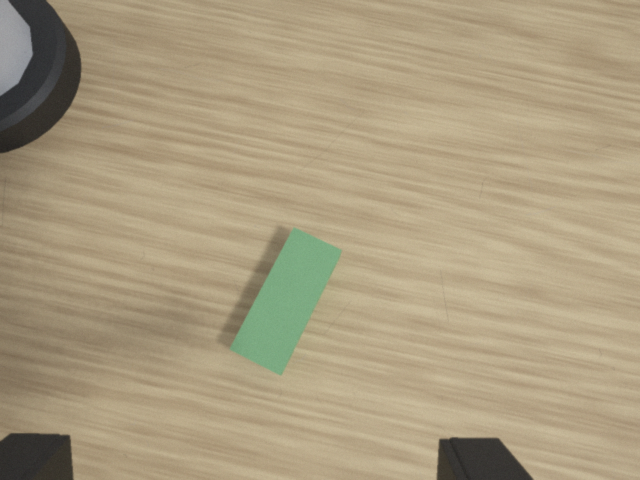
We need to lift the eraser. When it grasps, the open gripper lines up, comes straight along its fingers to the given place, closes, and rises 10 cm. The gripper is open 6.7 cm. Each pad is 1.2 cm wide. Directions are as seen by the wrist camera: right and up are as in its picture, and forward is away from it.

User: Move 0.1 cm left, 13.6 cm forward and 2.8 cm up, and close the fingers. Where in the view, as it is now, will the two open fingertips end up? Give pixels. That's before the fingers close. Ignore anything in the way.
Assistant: (217, 268) and (364, 270)

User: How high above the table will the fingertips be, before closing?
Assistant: 0.6 cm

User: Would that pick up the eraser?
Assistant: Yes.
